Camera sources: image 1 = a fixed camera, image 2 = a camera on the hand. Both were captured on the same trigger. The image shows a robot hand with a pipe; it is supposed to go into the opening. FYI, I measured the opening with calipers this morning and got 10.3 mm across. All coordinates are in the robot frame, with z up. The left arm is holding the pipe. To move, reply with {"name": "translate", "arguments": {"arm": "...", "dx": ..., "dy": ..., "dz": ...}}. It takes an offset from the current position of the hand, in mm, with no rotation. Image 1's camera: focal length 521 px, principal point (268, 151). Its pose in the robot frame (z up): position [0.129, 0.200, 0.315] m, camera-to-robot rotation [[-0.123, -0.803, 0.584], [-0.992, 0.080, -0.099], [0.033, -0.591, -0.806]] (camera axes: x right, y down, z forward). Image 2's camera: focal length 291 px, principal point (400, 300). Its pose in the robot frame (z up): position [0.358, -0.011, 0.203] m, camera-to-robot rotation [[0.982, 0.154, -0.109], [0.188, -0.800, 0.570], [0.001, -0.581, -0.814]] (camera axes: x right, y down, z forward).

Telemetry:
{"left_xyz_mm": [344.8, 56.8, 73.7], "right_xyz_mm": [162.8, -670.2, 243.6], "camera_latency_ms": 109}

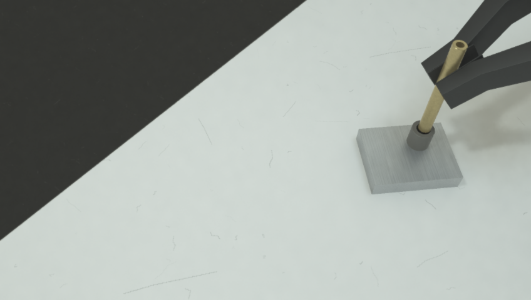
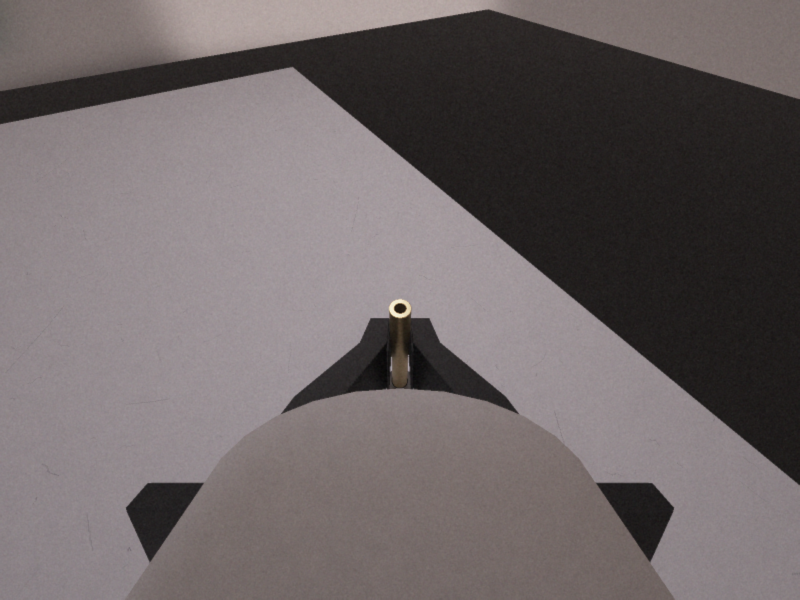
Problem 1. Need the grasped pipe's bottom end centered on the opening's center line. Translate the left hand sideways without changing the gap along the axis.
{"name": "translate", "arguments": {"arm": "left", "dx": 0.0, "dy": 0.4, "dz": 0.0}}
